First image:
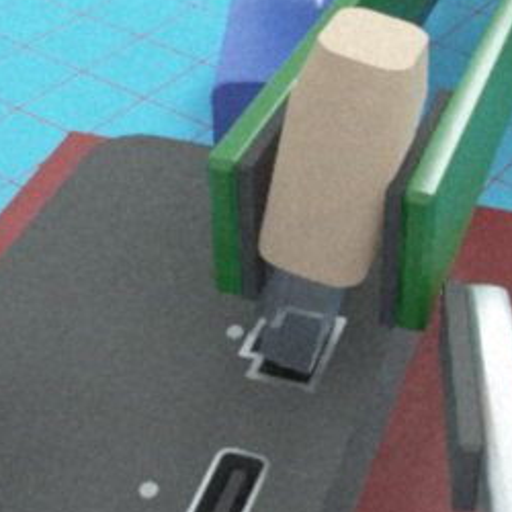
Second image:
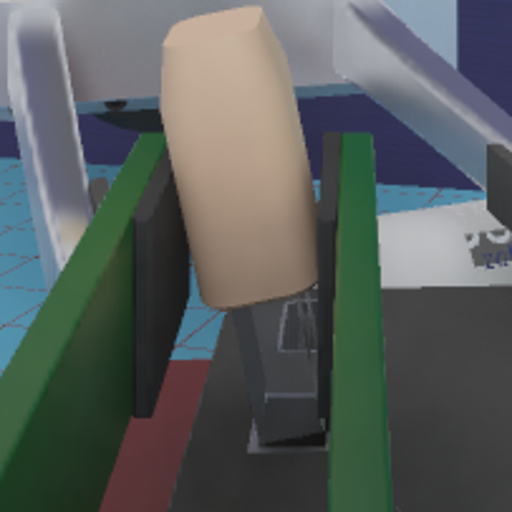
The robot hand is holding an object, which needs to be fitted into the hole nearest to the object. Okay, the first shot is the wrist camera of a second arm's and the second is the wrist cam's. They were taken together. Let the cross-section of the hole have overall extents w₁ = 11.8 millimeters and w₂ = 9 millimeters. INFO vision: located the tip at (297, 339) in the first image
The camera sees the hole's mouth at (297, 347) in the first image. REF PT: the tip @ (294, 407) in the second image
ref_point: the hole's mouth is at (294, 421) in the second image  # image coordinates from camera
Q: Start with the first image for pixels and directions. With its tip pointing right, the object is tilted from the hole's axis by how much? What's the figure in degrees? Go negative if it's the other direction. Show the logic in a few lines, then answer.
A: Tip at (297, 339)
30 mm back along its center line: (349, 133)
If it were straight, that would be at (292, 138)
The difference has a component of 57.8 px right
At about 9.24 px/mm, that's 57.8 / 9.24 = 6.3 mm
Its top leans asin(6.3 / 30) = 12° that way, so its tip points left
Answer: -12
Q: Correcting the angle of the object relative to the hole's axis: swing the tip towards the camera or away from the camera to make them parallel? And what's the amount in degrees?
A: 3° away
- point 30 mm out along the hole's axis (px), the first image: (292, 148)
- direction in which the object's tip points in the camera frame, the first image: [-0.20, 0.75, 0.63]
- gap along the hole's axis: 1.4 mm
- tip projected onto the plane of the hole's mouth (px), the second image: (294, 421)
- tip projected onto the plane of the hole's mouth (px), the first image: (297, 347)
